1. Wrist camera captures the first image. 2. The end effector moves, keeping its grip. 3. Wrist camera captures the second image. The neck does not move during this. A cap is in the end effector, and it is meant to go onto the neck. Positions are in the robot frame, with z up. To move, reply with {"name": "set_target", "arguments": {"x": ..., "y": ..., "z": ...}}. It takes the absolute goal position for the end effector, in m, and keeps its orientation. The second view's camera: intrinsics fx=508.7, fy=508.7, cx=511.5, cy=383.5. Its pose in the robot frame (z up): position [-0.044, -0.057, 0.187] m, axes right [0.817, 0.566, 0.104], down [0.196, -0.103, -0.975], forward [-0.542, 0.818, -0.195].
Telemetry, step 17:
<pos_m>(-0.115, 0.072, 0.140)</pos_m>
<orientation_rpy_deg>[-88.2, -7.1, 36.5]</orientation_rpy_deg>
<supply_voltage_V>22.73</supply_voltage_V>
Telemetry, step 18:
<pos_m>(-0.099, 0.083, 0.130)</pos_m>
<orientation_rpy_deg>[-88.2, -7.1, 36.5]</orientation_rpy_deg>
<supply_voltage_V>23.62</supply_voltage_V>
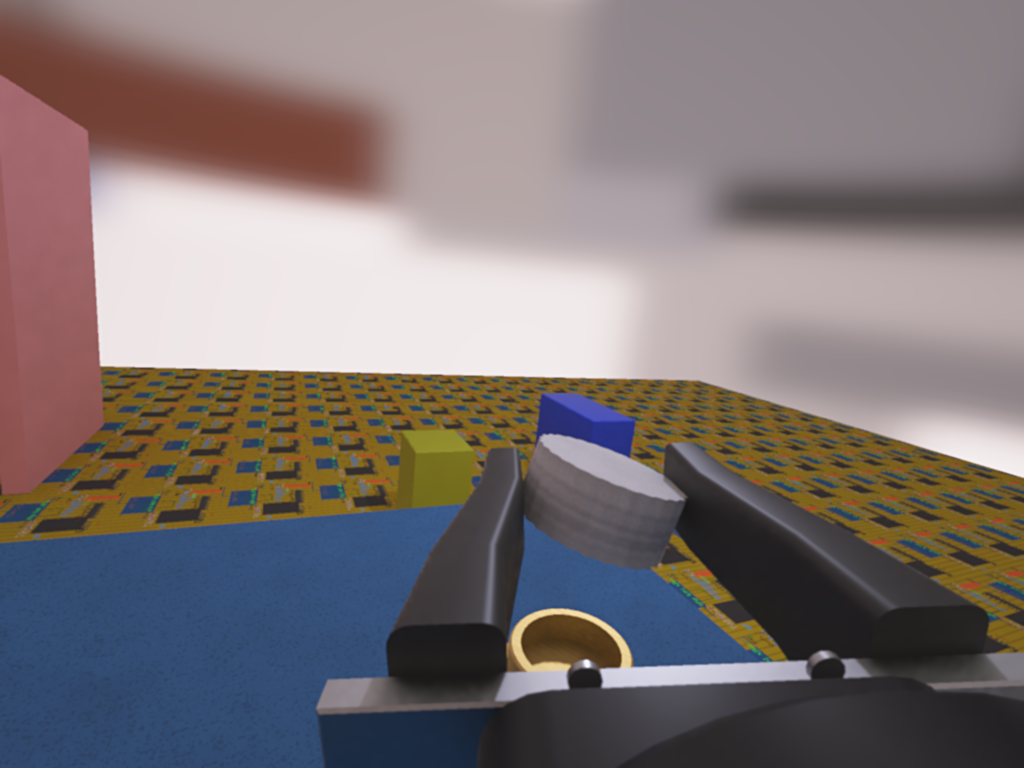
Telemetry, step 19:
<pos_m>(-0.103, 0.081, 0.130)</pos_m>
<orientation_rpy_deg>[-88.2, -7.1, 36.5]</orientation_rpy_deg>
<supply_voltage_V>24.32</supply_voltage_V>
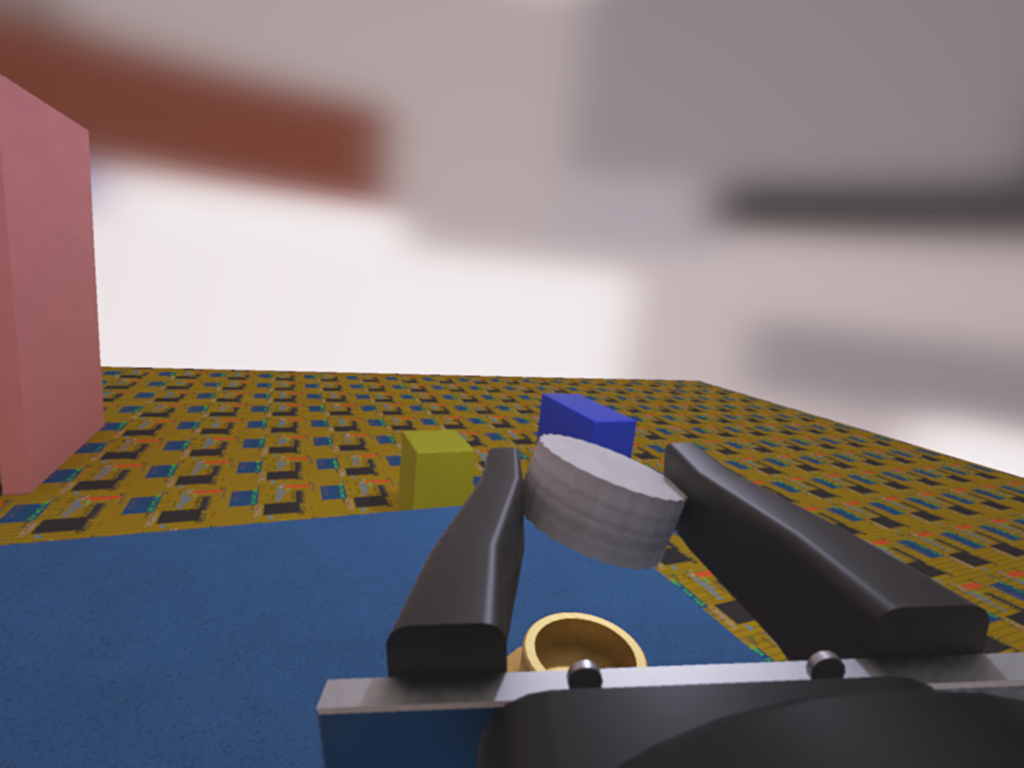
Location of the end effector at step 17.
(-0.115, 0.072, 0.140)
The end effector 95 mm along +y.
{"name": "set_target", "arguments": {"x": -0.103, "y": 0.176, "z": 0.130}}
